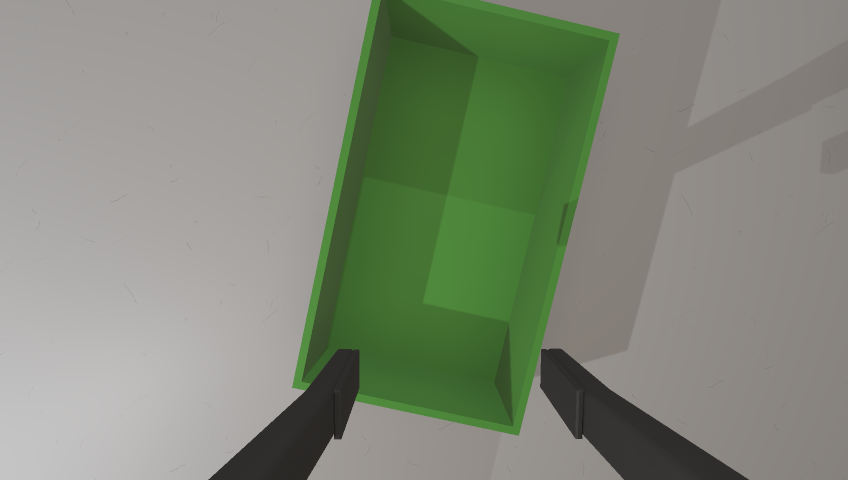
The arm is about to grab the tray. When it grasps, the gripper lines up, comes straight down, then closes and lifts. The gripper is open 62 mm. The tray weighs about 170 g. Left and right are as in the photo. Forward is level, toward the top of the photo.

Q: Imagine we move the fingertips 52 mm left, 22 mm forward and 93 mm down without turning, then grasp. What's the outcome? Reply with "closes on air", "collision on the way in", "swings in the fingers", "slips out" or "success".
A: success

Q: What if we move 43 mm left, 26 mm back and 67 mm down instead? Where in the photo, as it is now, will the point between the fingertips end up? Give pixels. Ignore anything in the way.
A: (358, 364)

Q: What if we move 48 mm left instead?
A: (310, 368)
